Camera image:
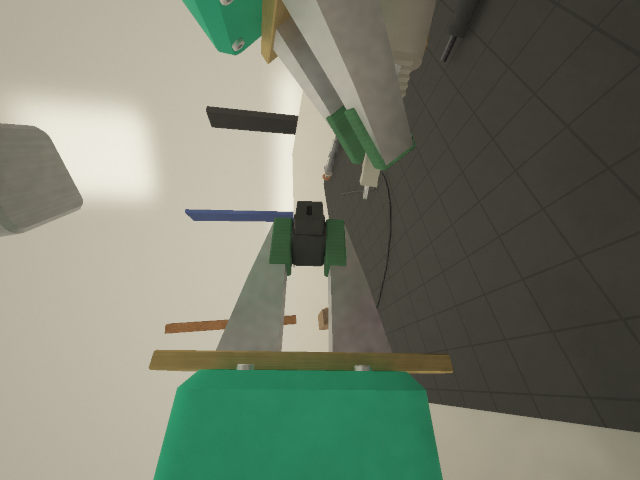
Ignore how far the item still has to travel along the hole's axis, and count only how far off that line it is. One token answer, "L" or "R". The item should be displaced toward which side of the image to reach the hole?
L
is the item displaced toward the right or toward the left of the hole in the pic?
toward the right
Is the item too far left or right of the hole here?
right
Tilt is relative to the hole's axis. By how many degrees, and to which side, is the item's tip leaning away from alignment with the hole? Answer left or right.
3 degrees, left
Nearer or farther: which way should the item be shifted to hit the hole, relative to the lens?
Nearer
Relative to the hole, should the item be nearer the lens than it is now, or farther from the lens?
Nearer
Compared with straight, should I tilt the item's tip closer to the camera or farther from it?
Farther from the camera.
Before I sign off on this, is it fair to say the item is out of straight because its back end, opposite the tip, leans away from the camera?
Yes
